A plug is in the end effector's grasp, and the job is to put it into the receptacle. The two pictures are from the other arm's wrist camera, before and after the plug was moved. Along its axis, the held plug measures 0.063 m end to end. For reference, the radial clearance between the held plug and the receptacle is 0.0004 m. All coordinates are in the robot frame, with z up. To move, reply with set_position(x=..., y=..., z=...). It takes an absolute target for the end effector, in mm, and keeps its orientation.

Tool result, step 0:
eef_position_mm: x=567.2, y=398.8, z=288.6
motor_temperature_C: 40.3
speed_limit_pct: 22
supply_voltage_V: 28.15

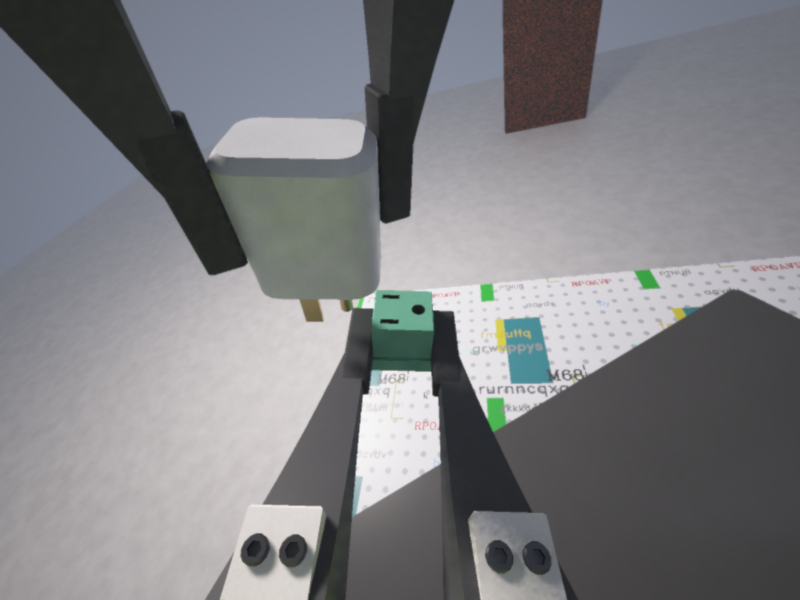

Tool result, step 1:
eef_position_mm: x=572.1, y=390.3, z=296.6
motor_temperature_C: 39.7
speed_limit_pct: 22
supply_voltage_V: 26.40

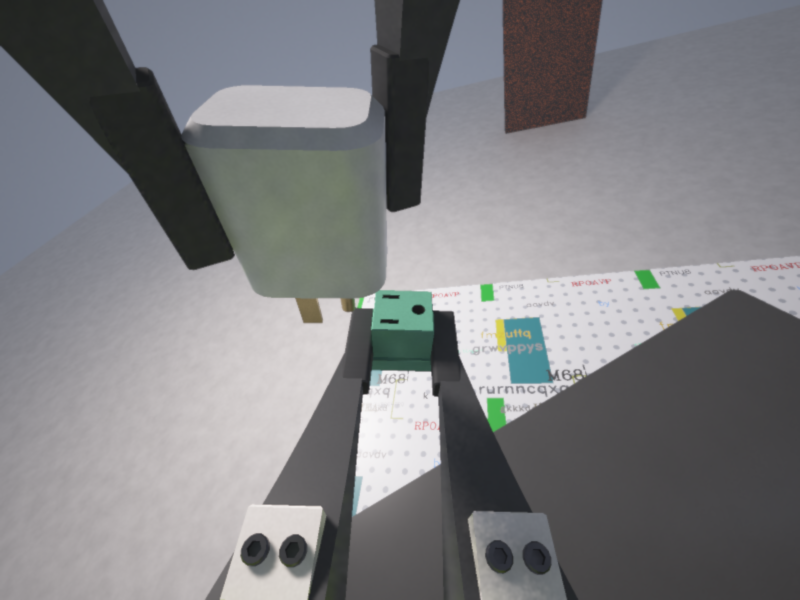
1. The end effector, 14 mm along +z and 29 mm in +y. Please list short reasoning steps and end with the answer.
Now at x=572.1, y=390.3, z=296.6
Move by x=0.0, y=29.0, z=14.0
x: 572.1 + 0.0 = 572.1
y: 390.3 + 29.0 = 419.3
z: 296.6 + 14.0 = 310.6
So: set_position(x=572.1, y=419.3, z=310.6)
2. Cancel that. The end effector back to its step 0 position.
set_position(x=567.2, y=398.8, z=288.6)
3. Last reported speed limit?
22%
